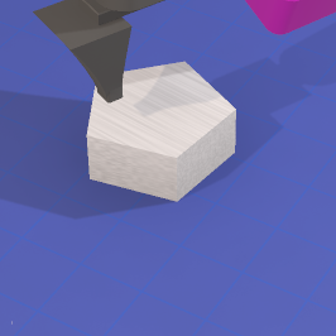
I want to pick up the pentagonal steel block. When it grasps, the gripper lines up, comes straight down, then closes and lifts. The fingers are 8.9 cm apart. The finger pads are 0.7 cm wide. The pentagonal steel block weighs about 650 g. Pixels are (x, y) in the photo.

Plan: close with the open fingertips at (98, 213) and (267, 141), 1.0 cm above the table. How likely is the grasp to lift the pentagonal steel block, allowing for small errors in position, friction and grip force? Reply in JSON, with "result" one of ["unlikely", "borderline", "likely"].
{"result": "unlikely"}
